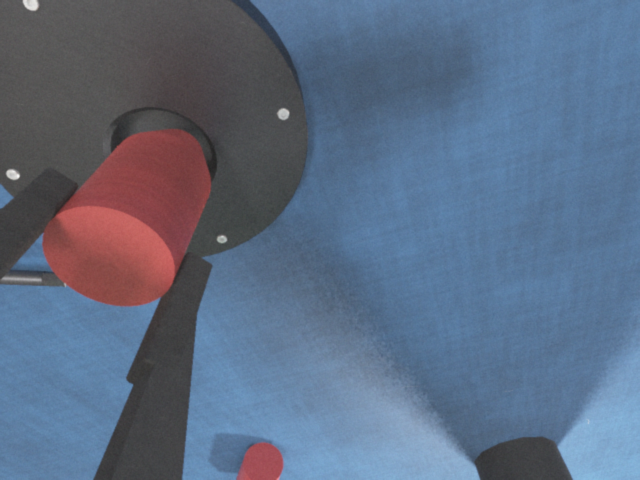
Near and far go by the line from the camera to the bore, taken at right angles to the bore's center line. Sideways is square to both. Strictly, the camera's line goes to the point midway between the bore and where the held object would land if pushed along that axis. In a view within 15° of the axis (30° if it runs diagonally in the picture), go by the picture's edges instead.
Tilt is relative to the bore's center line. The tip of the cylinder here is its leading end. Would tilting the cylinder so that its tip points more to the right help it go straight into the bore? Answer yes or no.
no

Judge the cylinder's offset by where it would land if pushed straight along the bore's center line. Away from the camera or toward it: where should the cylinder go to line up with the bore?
Away from it

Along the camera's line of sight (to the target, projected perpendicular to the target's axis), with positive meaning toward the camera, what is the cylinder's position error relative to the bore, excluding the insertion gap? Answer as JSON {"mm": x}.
{"mm": 5.7}

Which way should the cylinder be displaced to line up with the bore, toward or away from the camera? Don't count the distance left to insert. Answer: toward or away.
away

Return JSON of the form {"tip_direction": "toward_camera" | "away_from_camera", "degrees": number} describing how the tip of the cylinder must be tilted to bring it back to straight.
{"tip_direction": "toward_camera", "degrees": 2}

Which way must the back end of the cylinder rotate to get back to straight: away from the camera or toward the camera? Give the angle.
Away from the camera, 2°

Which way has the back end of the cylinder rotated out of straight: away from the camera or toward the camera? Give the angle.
Toward the camera, 2°

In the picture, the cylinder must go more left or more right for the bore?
More left
